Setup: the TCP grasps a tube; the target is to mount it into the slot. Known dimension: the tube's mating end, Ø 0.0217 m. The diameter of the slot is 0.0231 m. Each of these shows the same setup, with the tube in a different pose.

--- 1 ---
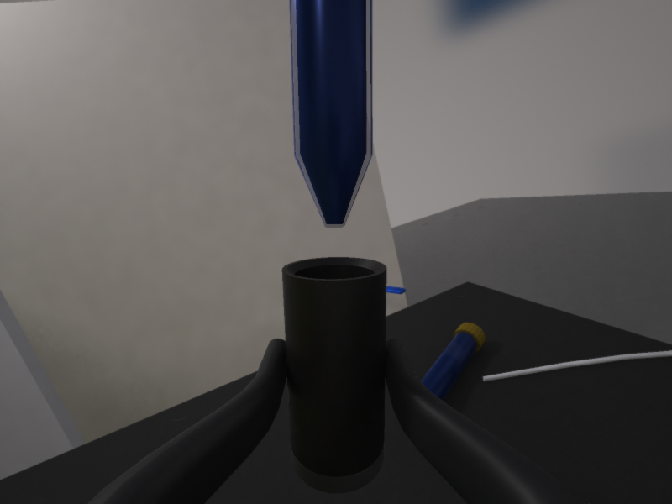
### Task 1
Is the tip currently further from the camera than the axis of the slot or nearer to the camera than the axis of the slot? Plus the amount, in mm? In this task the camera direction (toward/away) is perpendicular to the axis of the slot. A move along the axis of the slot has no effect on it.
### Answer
2.0 mm further
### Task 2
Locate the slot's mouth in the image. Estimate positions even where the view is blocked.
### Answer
(334, 266)
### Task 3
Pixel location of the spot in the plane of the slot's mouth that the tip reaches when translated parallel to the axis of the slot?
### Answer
(335, 265)

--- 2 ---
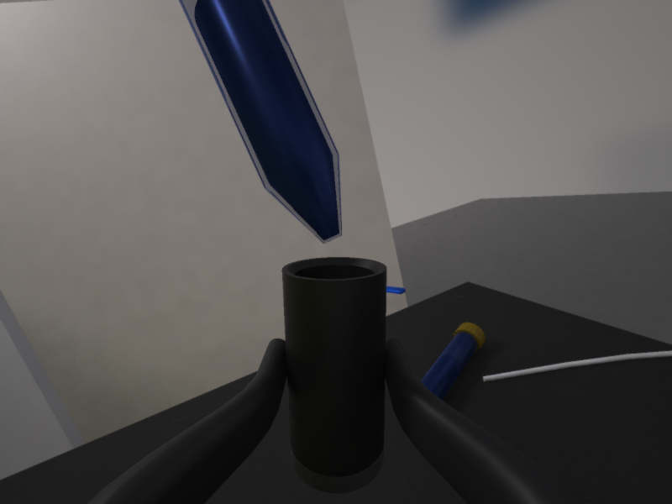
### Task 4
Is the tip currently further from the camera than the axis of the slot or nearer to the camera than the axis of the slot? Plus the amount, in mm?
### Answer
4.3 mm nearer
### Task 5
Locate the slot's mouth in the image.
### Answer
(334, 266)
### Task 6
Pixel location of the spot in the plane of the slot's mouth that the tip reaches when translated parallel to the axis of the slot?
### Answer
(333, 270)

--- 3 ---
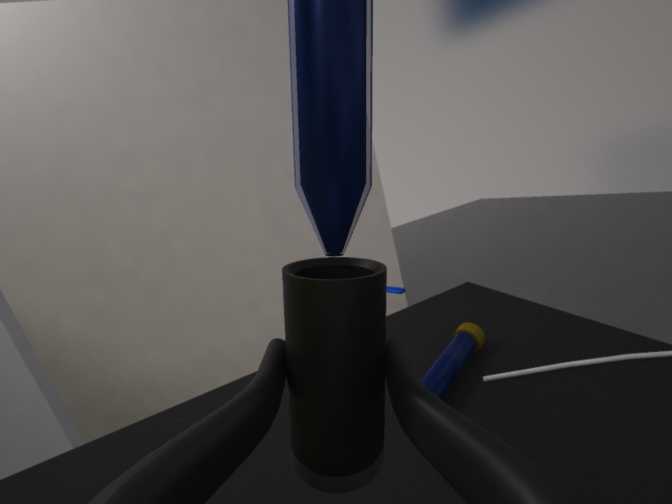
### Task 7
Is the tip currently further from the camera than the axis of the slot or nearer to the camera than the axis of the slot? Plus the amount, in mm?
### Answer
3.1 mm further
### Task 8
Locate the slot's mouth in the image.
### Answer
(334, 266)
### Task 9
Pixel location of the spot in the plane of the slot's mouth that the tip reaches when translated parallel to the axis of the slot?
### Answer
(334, 264)

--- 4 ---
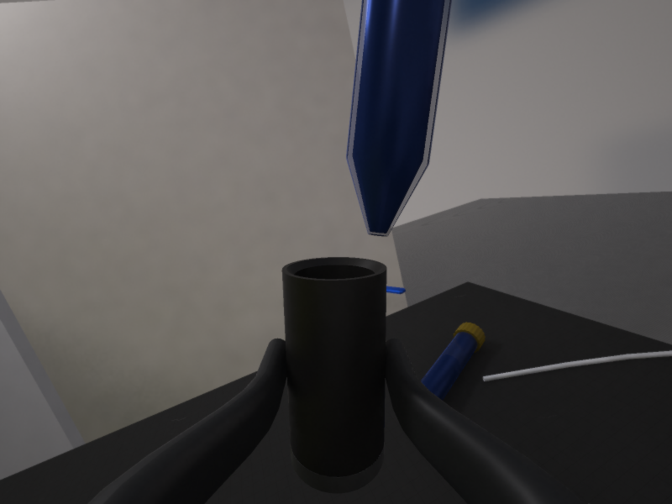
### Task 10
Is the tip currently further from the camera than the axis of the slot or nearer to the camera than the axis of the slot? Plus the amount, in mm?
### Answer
0.9 mm nearer
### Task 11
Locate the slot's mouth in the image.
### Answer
(334, 266)
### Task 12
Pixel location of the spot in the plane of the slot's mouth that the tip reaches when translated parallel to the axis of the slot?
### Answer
(377, 267)

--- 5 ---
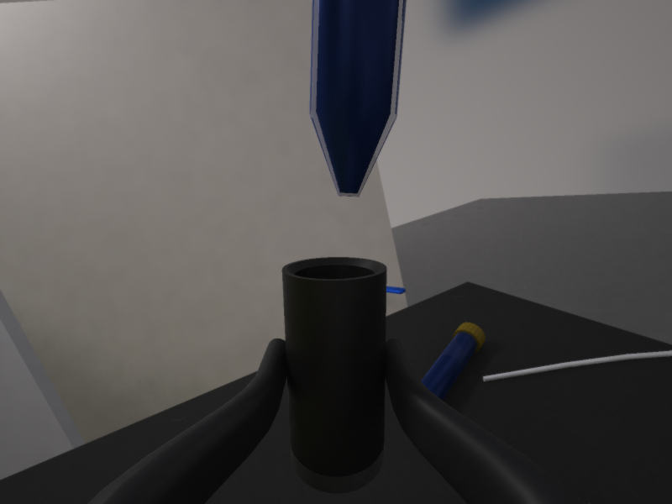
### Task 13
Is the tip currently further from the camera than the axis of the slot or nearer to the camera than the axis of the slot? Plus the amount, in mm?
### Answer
3.1 mm nearer
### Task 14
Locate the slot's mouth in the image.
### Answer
(334, 266)
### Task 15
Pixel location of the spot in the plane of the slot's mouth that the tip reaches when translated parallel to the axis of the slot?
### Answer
(349, 269)

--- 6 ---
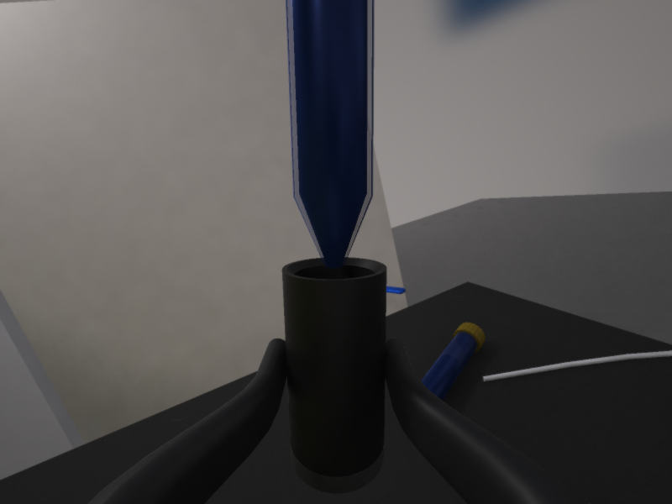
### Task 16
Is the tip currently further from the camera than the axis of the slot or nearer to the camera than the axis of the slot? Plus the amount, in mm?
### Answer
0.0 mm
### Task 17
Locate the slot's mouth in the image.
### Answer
(334, 266)
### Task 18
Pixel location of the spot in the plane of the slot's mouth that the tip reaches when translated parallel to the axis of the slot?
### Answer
(334, 266)
